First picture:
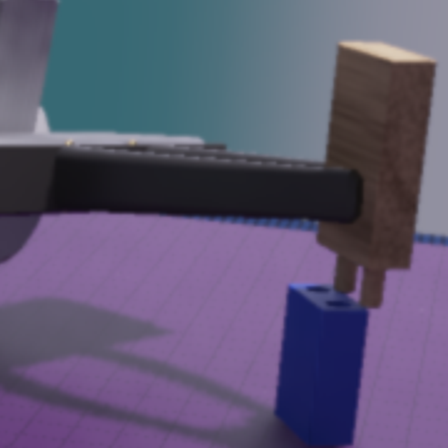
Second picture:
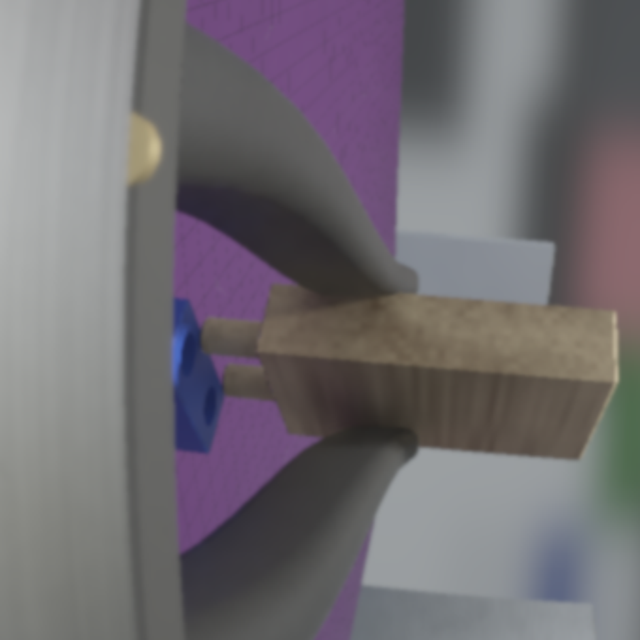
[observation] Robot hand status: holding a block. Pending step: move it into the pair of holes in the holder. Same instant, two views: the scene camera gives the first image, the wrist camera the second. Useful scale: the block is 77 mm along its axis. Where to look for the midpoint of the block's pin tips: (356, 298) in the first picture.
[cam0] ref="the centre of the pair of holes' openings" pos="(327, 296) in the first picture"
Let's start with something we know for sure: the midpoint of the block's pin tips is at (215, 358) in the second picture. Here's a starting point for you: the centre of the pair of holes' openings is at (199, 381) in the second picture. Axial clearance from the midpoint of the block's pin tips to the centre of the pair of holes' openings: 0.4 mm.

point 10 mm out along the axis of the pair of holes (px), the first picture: (331, 265)
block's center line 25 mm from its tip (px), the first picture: (366, 220)
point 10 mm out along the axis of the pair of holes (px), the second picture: (248, 386)
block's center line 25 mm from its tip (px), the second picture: (336, 370)
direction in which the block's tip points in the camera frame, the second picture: [-0.99, -0.08, 0.08]
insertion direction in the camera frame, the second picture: [-0.99, -0.08, 0.08]
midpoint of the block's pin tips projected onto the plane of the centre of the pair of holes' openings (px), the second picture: (214, 358)
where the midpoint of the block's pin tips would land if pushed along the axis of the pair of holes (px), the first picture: (356, 299)

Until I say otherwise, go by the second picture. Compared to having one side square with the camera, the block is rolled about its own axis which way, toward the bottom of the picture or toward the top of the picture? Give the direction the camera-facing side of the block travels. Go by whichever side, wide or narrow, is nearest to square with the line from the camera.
up

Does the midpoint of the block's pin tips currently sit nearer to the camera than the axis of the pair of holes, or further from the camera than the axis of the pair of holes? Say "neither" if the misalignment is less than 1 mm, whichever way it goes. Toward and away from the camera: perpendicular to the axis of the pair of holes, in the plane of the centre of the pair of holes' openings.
further

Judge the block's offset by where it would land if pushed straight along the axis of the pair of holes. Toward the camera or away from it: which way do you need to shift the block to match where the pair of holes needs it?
Toward

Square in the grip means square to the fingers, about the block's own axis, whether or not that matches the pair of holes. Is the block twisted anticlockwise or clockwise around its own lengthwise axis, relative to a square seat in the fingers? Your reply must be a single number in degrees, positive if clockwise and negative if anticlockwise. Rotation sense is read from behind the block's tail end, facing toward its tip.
+30

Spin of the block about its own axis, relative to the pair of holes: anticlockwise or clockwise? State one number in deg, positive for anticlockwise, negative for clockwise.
+5

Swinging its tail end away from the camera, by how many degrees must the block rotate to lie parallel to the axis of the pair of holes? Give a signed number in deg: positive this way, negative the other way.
0
